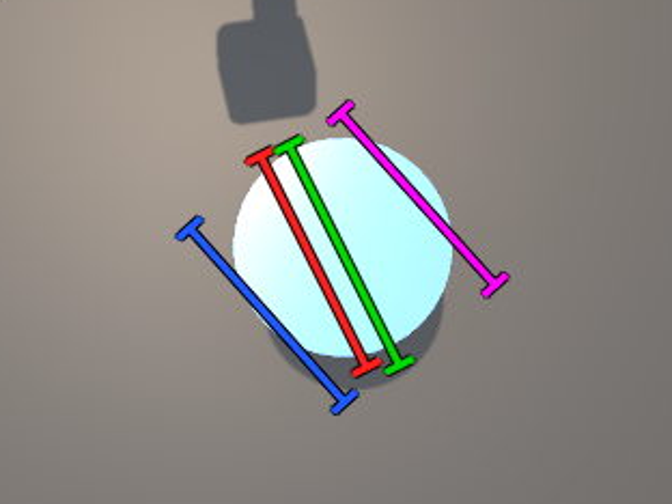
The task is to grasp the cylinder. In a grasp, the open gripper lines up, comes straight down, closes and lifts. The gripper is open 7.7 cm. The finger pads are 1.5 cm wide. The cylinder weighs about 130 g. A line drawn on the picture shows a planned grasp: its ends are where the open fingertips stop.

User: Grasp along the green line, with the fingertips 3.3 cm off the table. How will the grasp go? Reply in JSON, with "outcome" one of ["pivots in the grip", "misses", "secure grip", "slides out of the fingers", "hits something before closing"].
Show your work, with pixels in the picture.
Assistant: Open fingertips: [288, 145] and [399, 365]
Way in: clear.
The fingers overlap it by 1.1 cm from their tips.
Width at the pads: 6.3 cm
Once gripped, the pads press on it head-on.
Weight: about 130 g
Center of mass: [336, 251], 0.0 cm horizontally from the middle of where it's gripped
The pads can hold that.
Answer: {"outcome": "secure grip"}
